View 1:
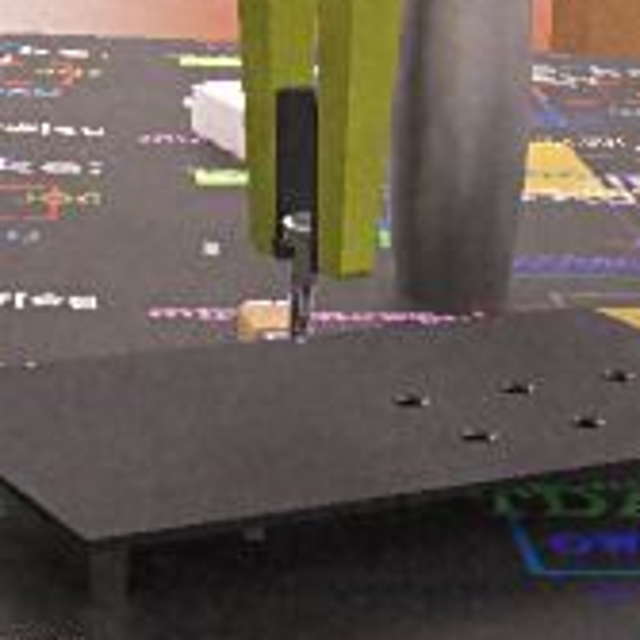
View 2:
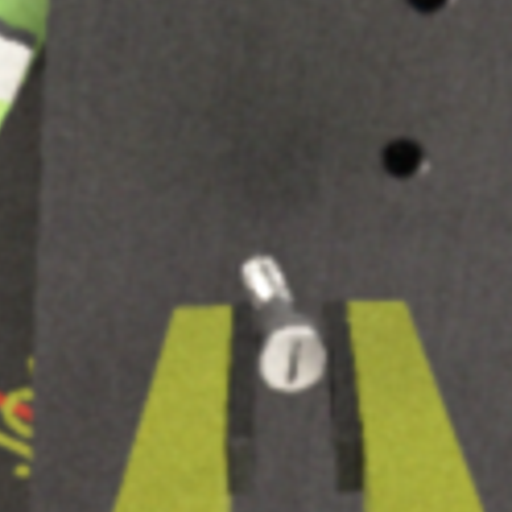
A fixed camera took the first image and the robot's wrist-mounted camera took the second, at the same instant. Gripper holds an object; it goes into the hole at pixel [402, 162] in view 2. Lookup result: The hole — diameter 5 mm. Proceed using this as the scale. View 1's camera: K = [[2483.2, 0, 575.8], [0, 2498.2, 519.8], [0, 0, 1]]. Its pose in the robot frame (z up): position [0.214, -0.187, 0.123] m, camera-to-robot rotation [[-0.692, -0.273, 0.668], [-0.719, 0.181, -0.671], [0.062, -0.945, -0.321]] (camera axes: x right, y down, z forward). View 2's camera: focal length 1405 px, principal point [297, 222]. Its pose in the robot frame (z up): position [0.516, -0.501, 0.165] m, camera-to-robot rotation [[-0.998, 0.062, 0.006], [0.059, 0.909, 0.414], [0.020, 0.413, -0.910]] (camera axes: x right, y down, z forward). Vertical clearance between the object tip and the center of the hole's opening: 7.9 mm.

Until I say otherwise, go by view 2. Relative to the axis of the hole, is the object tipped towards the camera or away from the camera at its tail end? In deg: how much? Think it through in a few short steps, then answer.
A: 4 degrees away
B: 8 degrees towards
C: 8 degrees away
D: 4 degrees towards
If it were straight, the object would be seen about 26° from end-on
It's seen about 30° from end-on
Its tail end leans 30 - 26 = 4° away from the camera, so its tip points towards the camera
Answer: A
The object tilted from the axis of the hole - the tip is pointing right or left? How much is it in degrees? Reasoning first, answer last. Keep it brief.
Tip at [261, 271]
10 mm back along its center line: [276, 314]
If it were straight, that would be at [260, 312]
The difference has a component of 15.3 px right
At about 9.16 px/mm, that's 15.3 / 9.16 = 1.7 mm
Its tail end leans asin(1.7 / 10) = 10° that way, so its tip points left
Answer: Left, 10 degrees
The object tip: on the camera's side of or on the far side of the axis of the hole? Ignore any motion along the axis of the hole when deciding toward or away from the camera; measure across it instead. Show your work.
View 2: tip at [261, 271], hole at [402, 162]
View 1: tip at [297, 336], hole at [409, 401]
Let g be the gap along the axis, d the offset away from view 2's camera, and s the offset to the right in view 2
s ≈ -17.8 mm
In view 2 it looks 8.5 mm out along the axis: 0.38 g + 0.91 d + 0.13 s = 8.5
In view 1 it looks 9.6 mm out along the axis: 0.96 g - 0.19 d - 0.2 s = 9.6
Solving: g = 8.0 mm, d = 8.5 mm
Answer: Far side
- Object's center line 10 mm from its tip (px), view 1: [303, 279]
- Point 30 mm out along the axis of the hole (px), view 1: [417, 215]
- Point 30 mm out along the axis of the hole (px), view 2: [429, 276]
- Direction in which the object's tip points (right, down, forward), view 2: [-0.19, -0.44, 0.88]
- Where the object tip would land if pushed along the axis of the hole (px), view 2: [261, 242]
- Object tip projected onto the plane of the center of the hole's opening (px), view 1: [296, 384]
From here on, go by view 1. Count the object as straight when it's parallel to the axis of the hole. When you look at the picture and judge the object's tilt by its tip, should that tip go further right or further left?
The tip should go further right.
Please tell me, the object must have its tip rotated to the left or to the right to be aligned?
To the right.
